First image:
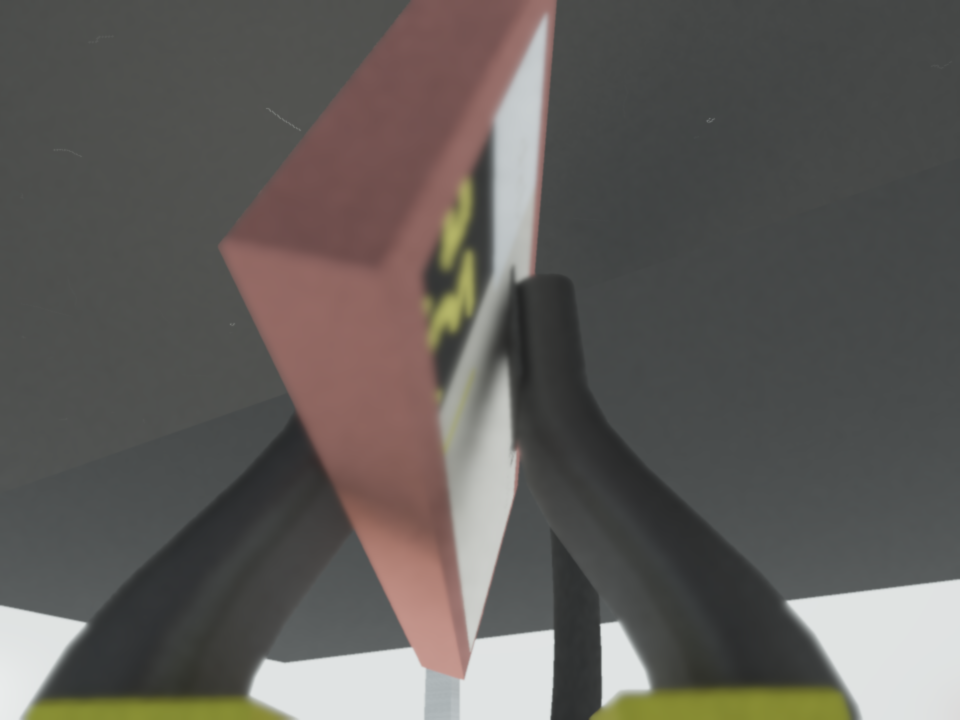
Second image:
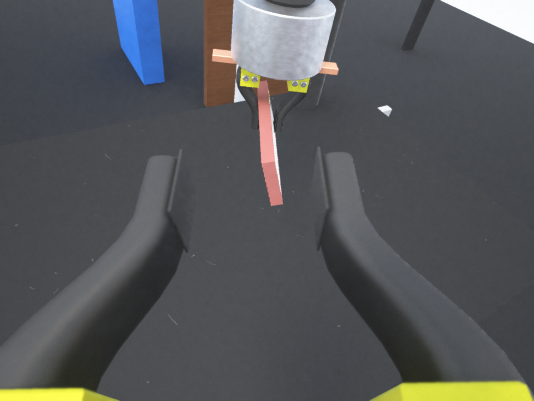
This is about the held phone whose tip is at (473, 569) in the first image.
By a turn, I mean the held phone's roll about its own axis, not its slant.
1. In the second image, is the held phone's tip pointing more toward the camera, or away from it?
Toward
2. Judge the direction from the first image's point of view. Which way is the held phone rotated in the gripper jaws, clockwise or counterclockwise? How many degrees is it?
Clockwise, 17°
